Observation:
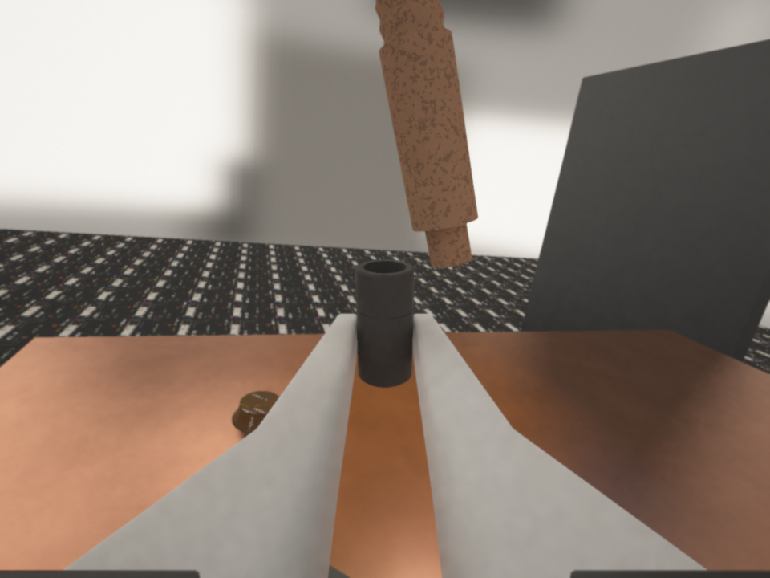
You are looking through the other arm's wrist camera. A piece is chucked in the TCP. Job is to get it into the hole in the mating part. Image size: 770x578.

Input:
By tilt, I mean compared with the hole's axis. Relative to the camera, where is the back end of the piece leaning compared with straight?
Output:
Away from the camera
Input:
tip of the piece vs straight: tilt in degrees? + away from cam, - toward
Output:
-3°
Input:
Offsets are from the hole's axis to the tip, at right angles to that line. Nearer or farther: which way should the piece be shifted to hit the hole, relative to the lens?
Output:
Farther
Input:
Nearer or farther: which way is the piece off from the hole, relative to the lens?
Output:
Nearer
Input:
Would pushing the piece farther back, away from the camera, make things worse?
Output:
No
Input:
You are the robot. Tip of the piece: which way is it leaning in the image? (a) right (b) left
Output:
a
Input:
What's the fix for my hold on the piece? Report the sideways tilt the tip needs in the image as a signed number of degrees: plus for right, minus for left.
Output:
-12°
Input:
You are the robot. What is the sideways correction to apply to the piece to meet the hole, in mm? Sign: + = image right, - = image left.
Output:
-12.7 mm
